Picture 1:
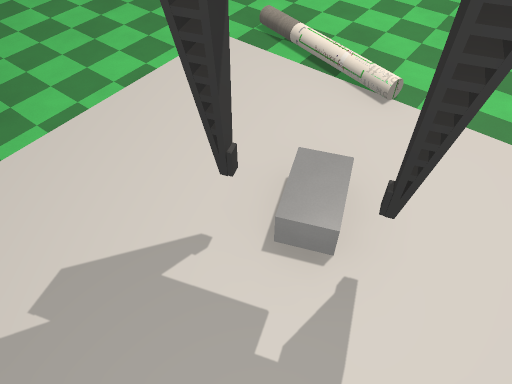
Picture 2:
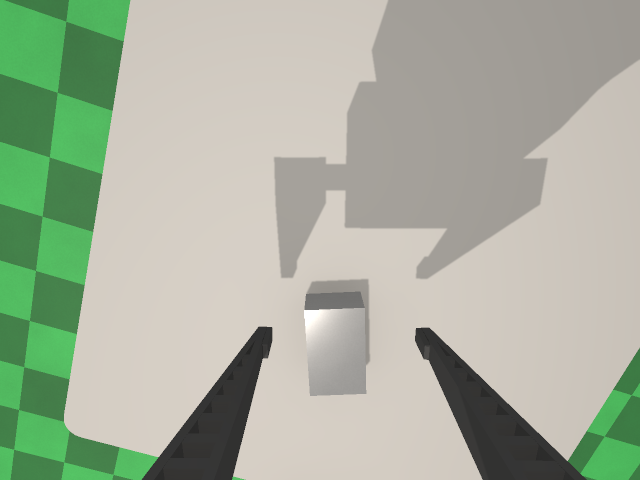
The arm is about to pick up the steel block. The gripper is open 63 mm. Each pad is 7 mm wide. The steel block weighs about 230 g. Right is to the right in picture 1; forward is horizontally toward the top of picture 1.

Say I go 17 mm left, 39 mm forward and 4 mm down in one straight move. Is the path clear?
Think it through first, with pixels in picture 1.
Path of the gripper's tip: [304, 190] to [262, 136]
Height above the table: 39 mm to 35 mm
Nothing is in the way.
Answer: Yes
